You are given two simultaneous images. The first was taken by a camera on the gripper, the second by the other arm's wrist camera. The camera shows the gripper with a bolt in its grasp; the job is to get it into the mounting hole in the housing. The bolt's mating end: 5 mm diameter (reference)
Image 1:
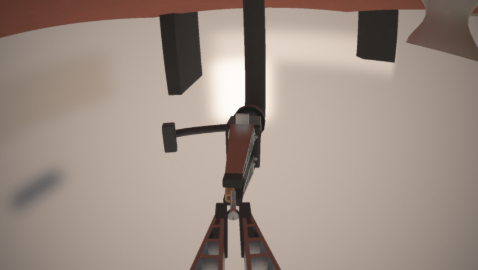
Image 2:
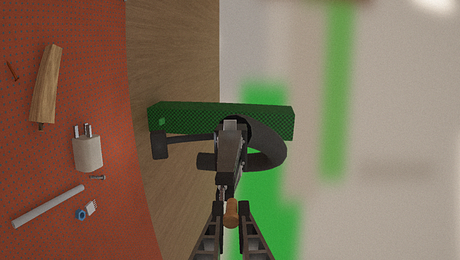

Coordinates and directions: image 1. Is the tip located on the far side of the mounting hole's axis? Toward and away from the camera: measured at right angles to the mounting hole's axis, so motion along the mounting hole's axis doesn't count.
No
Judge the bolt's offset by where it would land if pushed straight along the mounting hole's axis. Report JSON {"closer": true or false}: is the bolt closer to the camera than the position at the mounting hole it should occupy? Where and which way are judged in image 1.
{"closer": true}
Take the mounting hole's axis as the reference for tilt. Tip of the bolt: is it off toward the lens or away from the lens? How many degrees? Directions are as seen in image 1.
Away from the lens, 3°
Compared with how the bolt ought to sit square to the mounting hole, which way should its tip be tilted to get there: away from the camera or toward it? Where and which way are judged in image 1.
Toward it
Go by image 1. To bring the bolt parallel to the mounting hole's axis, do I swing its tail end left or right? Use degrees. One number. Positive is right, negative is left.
+1
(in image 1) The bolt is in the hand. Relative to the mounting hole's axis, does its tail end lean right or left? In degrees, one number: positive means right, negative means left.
-1
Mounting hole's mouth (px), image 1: (229, 198)
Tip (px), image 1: (233, 191)
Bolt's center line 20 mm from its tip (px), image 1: (233, 204)
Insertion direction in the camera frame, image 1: [-0.04, -0.35, 0.94]
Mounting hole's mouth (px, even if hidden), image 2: (232, 202)
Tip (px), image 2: (221, 203)
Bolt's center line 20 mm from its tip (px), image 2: (222, 193)
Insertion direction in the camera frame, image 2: [-0.04, 0.20, -0.98]
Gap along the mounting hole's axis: 3.3 mm
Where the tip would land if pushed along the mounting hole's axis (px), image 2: (221, 205)
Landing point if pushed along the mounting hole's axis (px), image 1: (233, 189)
